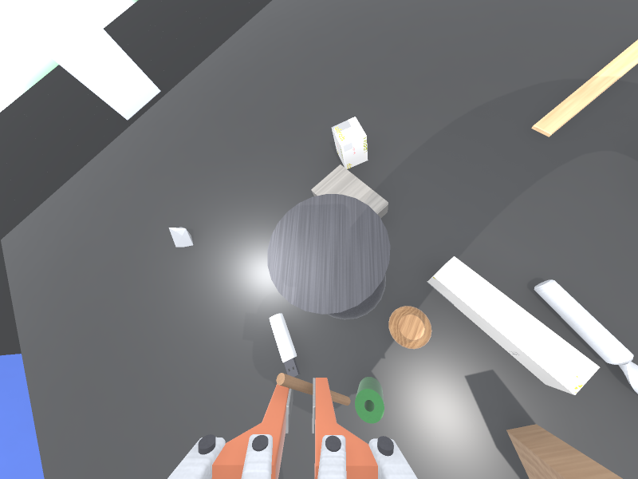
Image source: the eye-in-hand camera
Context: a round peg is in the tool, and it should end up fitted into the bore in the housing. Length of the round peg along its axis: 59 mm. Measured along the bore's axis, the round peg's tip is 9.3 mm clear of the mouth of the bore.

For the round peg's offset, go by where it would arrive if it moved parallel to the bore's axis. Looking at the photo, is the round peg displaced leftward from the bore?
Yes
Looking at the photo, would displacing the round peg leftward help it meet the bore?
No
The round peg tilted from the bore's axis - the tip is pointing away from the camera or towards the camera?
away
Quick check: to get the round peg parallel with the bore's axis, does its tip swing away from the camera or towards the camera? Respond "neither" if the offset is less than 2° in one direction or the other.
towards
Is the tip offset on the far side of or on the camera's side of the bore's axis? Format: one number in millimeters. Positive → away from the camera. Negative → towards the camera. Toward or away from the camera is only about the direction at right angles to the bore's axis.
-0.4
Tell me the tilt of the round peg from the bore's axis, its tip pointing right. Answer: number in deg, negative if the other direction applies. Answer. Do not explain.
24
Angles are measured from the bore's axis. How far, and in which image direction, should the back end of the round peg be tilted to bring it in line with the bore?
24° to the right
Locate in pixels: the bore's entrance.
(369, 405)
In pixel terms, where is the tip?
(347, 401)
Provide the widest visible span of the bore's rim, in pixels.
12
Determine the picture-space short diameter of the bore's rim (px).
10
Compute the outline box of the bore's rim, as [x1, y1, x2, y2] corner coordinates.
[364, 399, 374, 411]
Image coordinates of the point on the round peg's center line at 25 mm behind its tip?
(324, 393)
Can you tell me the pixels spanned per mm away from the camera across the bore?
2.0
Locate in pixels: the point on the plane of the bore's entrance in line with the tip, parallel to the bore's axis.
(348, 395)
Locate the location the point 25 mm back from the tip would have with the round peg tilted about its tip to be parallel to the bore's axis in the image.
(340, 418)
